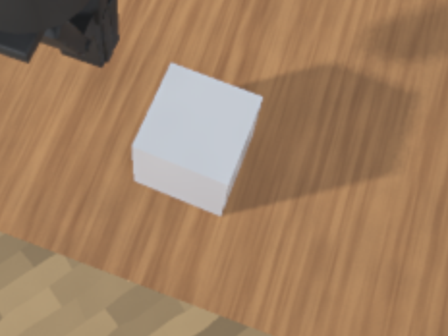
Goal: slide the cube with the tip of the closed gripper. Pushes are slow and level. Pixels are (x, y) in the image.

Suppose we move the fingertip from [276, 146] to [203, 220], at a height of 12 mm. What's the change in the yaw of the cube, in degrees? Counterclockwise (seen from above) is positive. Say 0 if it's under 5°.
-16
